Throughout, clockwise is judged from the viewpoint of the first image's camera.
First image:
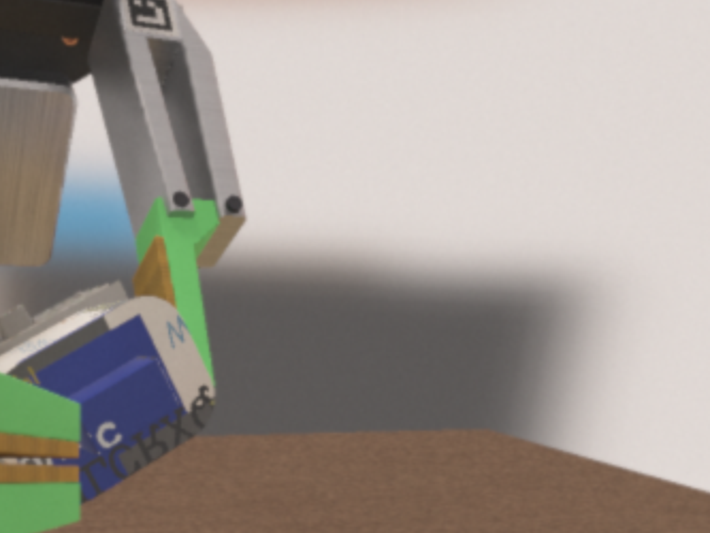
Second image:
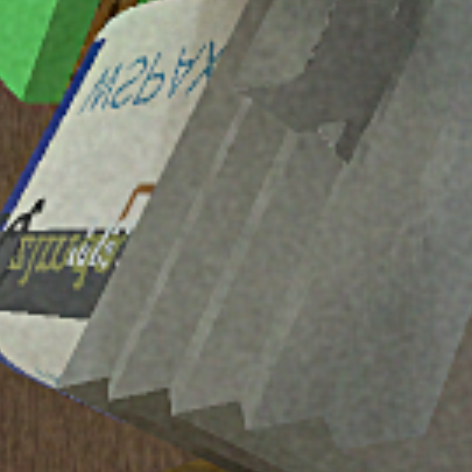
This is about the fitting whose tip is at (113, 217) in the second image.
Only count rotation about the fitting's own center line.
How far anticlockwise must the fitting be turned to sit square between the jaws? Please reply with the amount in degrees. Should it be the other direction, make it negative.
-28.6
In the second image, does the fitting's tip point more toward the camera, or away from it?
away
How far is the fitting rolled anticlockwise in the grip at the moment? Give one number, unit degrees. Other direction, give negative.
28.6
